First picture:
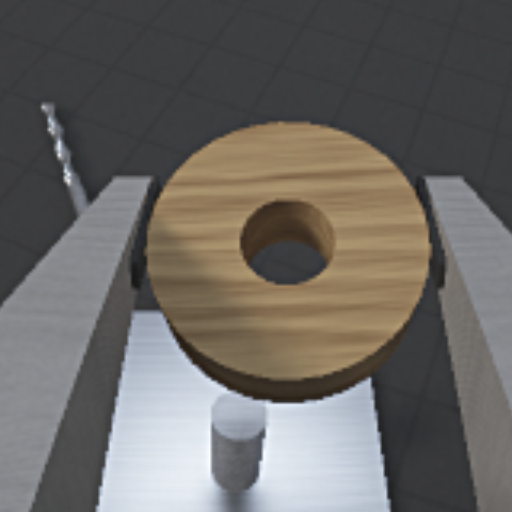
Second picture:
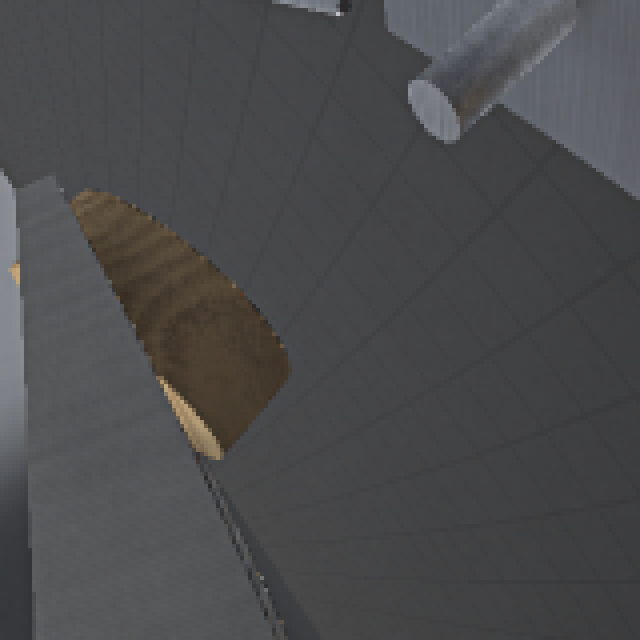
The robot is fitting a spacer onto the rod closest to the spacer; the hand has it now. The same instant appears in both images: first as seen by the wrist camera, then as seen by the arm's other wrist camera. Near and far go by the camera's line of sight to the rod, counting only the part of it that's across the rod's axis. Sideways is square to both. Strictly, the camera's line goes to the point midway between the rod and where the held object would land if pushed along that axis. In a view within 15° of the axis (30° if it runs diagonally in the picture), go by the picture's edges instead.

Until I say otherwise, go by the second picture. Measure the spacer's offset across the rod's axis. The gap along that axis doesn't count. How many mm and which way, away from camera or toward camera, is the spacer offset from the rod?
4.7 mm toward the camera.

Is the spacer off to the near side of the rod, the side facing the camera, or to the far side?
near

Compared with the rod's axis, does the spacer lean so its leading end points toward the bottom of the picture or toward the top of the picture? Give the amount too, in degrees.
Up, 13.5°

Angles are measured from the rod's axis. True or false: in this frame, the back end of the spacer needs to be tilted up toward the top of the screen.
True

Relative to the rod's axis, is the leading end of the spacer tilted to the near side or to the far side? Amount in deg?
Far side, 2.0°

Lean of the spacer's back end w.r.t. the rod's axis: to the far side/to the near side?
Near side

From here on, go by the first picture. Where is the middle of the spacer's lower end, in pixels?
x=288, y=279

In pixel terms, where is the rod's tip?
x=239, y=414

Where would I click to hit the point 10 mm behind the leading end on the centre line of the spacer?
x=288, y=248

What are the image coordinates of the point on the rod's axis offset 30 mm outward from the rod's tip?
x=245, y=327

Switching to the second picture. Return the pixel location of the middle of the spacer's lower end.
x=182, y=287

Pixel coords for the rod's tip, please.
x=433, y=110

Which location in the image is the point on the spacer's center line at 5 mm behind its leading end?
x=155, y=318

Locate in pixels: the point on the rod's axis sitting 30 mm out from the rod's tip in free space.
x=269, y=246

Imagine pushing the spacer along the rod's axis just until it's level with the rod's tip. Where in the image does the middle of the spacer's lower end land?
x=434, y=85

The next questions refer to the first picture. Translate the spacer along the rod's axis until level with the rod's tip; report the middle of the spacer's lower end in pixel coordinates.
x=269, y=416

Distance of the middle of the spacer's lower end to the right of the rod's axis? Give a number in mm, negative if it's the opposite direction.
5.3

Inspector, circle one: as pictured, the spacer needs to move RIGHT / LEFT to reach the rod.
Left
